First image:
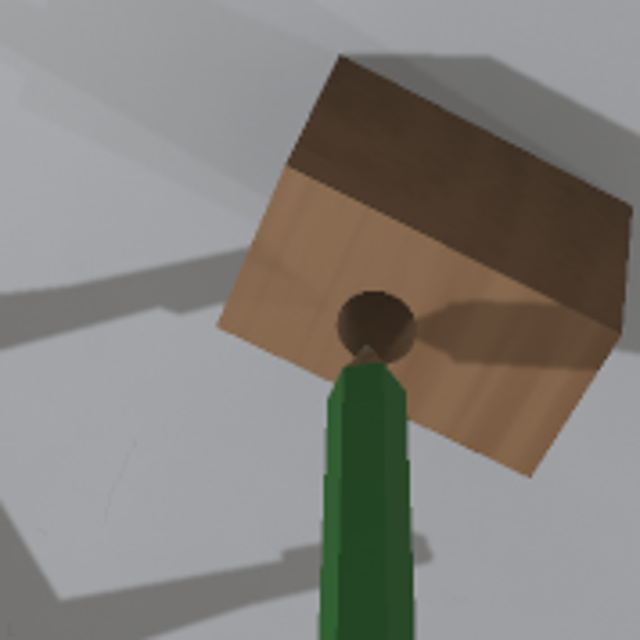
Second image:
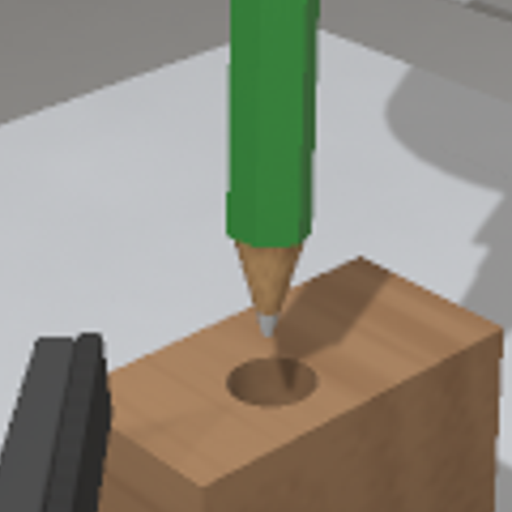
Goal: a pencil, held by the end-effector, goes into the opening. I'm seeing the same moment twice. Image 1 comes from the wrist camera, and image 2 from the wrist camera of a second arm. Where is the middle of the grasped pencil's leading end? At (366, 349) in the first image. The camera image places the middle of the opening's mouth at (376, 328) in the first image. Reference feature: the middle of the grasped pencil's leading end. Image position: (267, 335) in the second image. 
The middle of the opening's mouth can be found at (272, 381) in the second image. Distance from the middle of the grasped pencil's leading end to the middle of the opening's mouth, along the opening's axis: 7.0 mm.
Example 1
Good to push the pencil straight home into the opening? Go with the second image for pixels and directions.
No. Swing the pencil's rear end 2 degrees left and 9 degrees closer to the camera, pivoting on its leading end. Then guide it straight in.

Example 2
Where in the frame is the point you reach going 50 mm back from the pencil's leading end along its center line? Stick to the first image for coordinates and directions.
(366, 547)

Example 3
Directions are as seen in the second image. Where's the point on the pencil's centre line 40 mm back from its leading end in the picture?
(274, 20)

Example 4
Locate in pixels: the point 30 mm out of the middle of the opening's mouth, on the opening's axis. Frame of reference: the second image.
(267, 168)

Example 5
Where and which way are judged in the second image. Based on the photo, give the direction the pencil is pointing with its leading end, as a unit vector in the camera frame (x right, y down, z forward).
[-0.04, 0.93, 0.36]

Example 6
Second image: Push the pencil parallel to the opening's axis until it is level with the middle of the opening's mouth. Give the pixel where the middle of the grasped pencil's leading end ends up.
(268, 382)

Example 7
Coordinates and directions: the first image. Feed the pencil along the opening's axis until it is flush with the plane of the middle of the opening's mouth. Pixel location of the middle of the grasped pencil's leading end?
(374, 326)
